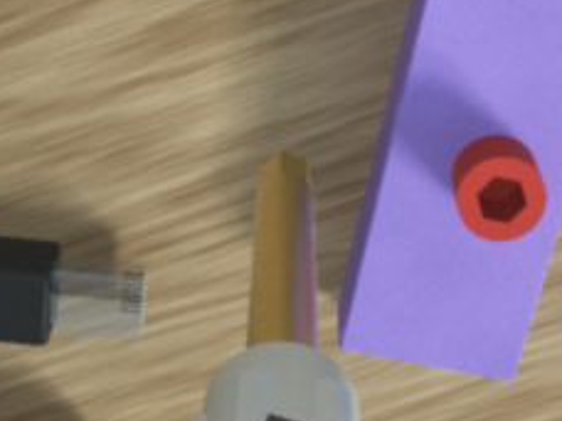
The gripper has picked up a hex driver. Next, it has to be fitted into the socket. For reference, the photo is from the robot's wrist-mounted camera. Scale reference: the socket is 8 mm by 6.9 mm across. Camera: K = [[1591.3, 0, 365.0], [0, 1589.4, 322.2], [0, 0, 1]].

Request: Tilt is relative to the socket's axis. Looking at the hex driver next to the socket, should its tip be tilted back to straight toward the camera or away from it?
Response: Its tip should be tilted back toward the camera.

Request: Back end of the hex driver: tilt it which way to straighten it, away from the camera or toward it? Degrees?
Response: Away from the camera, 3°

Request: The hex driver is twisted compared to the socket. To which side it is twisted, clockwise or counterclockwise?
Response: Clockwise

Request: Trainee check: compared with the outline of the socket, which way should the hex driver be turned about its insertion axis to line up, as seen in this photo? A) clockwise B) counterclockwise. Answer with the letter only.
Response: B

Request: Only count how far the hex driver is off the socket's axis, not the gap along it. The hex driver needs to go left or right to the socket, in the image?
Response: Right

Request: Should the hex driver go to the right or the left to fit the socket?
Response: It should go to the right.

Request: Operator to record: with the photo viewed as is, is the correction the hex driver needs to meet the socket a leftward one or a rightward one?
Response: Rightward

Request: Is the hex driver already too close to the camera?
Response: Yes

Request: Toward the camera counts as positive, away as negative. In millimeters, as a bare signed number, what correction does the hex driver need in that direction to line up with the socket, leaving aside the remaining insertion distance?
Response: -13

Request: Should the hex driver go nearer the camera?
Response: No
